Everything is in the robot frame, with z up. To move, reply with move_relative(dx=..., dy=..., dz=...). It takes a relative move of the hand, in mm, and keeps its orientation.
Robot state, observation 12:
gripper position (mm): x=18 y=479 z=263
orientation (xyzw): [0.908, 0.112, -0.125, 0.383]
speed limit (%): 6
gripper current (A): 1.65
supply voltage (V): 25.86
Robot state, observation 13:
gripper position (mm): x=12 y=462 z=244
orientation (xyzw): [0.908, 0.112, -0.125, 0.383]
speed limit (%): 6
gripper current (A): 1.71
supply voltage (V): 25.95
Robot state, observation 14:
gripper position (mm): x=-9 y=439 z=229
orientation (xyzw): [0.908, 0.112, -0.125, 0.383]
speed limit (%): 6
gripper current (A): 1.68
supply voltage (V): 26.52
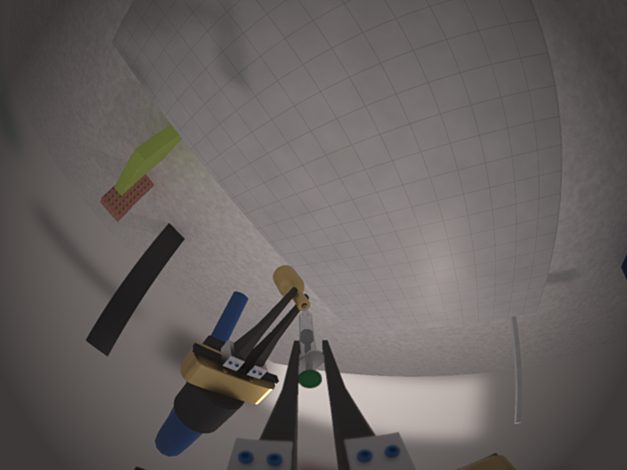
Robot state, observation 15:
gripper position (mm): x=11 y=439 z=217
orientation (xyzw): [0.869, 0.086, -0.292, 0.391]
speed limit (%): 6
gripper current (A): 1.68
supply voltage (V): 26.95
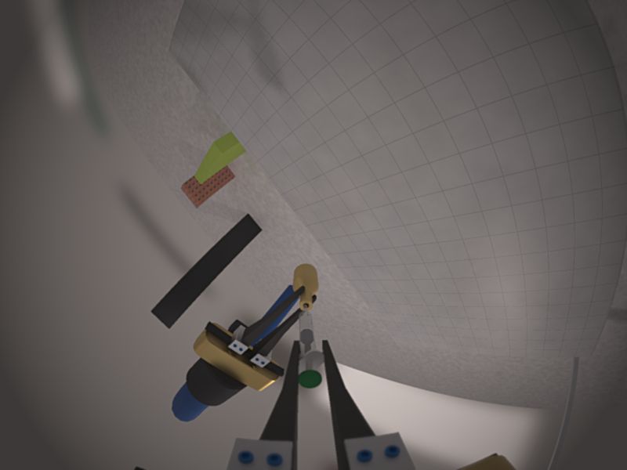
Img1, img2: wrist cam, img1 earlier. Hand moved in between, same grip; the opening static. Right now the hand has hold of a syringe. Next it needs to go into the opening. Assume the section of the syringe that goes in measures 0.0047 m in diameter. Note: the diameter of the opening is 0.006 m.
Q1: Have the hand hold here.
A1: move_relative(dx=0, dy=0, dz=0)
